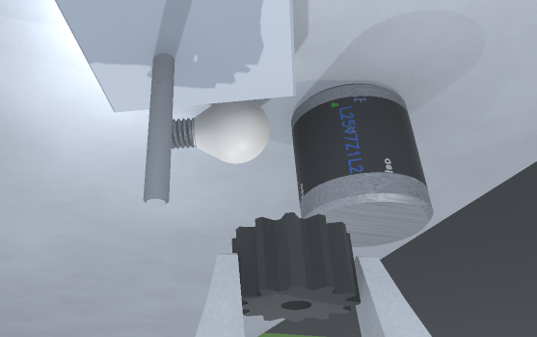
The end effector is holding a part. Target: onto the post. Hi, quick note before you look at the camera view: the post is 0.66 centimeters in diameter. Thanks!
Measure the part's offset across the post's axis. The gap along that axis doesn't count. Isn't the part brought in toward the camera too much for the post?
No
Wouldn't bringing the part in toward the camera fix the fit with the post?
Yes
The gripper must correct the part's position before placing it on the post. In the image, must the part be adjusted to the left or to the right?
To the left
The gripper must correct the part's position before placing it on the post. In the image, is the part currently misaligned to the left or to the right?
To the right
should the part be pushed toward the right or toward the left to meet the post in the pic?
toward the left
